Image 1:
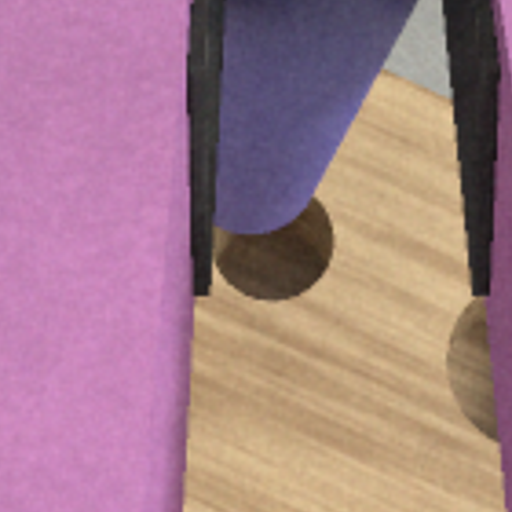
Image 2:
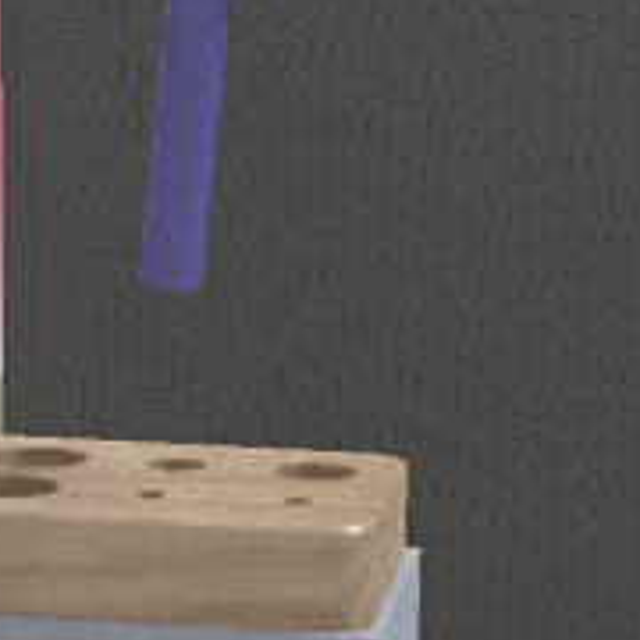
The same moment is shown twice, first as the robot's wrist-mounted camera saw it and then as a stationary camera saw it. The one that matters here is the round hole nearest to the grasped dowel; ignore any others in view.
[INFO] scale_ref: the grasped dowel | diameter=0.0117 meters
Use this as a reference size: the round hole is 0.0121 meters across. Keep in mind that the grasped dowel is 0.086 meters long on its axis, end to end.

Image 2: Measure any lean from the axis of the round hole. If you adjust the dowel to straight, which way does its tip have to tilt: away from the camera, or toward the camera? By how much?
Toward the camera, 4 degrees
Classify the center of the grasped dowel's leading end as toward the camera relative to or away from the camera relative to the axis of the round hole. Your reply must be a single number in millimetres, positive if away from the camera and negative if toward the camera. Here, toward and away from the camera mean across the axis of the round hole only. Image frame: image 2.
-3.4
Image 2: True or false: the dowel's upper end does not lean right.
false
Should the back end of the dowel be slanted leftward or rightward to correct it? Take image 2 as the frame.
It should be slanted leftward.
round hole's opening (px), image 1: (272, 240)
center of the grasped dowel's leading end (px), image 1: (249, 164)
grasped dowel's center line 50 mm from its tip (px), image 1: (303, 19)
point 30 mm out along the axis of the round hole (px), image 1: (276, 152)
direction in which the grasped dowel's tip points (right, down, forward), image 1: [-0.09, 0.29, 0.95]
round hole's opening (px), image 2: (176, 464)
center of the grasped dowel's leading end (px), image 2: (170, 283)
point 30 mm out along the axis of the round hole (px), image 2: (178, 312)
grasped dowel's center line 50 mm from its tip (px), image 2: (196, 20)
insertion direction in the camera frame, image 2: [-0.02, 0.95, 0.30]
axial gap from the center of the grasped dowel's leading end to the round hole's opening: 36.1 mm
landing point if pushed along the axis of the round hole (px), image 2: (168, 468)
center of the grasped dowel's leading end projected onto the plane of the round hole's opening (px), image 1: (247, 268)
